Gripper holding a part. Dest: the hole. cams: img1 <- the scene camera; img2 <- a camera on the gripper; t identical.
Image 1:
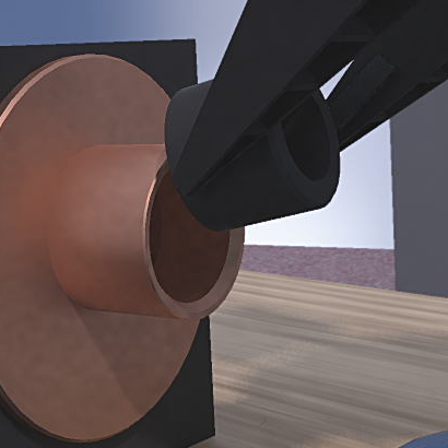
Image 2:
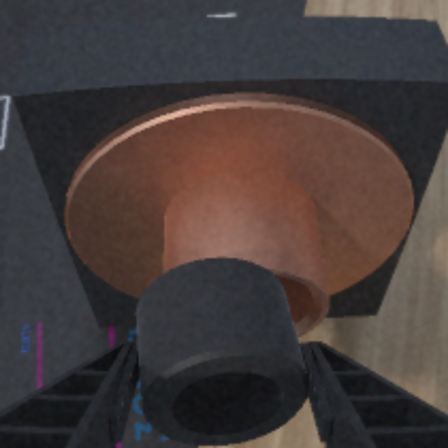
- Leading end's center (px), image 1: [205, 159]
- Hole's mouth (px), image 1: [197, 232]
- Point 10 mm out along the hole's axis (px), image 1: [235, 233]
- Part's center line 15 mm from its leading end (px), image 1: [267, 141]
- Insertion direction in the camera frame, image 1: [-0.70, -0.02, 0.71]
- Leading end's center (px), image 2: [211, 313]
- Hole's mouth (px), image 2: [246, 314]
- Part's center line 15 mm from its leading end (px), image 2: [221, 369]
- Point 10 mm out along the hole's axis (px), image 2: [249, 351]
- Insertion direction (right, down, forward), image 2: [-0.04, -0.88, 0.48]
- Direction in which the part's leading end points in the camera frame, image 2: [-0.13, -0.74, 0.66]
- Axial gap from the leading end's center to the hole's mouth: 8.7 mm
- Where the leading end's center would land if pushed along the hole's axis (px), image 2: [210, 278]
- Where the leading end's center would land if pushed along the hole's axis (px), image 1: [172, 159]
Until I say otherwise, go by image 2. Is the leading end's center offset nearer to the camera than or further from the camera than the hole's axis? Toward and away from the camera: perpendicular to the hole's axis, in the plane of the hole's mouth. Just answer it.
Nearer
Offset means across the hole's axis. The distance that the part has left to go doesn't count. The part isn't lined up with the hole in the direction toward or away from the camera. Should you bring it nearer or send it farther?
Farther
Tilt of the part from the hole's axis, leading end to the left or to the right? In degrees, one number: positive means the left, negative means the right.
6
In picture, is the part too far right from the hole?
No
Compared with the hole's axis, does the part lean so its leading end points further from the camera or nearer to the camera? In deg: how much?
Further, 13°
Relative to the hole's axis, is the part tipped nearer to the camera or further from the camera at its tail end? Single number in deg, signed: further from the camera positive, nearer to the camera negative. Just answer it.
-13
